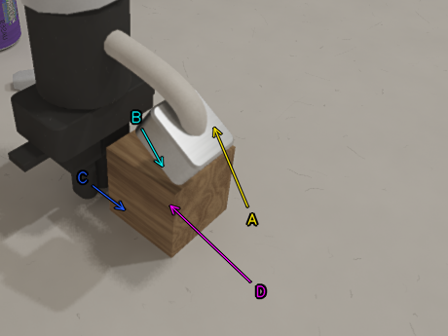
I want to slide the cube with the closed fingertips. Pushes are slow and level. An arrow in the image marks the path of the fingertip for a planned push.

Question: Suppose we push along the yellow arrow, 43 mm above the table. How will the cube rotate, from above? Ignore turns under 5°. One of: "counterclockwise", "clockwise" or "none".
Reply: counterclockwise
